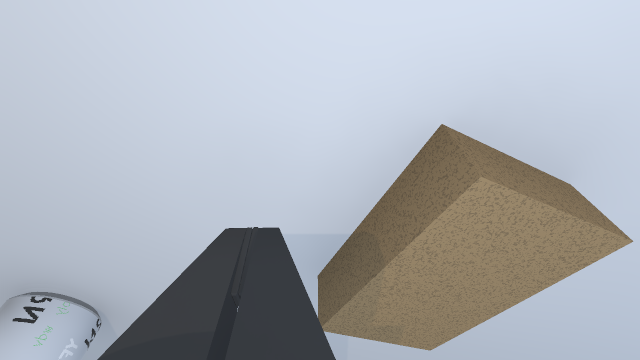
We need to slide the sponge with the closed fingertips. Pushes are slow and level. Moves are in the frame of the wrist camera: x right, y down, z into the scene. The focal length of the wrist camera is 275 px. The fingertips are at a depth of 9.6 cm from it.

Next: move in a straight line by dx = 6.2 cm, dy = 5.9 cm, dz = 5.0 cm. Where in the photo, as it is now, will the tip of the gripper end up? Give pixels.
(393, 326)

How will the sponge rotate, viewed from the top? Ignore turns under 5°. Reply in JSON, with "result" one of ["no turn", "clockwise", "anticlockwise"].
{"result": "anticlockwise"}
